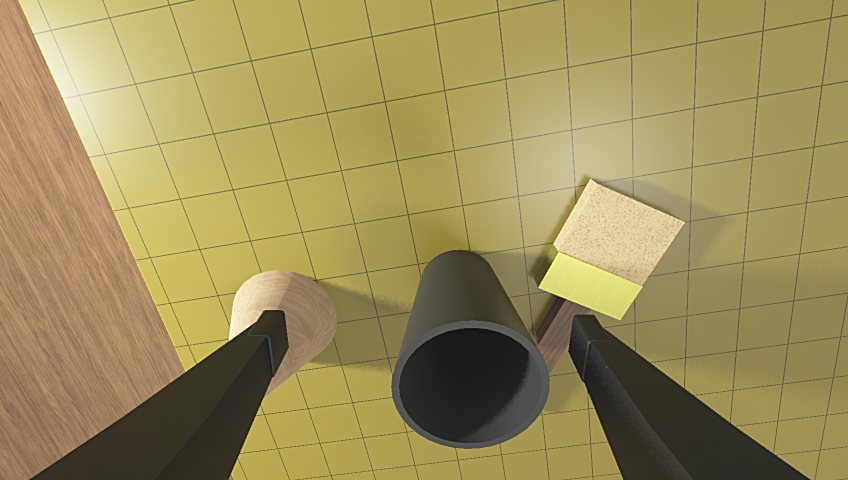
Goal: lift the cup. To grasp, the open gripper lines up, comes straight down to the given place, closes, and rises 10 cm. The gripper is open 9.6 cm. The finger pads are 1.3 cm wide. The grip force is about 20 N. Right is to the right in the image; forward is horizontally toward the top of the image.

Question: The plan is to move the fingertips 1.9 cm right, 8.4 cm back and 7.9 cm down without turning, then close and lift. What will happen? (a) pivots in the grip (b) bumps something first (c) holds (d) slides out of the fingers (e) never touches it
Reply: d
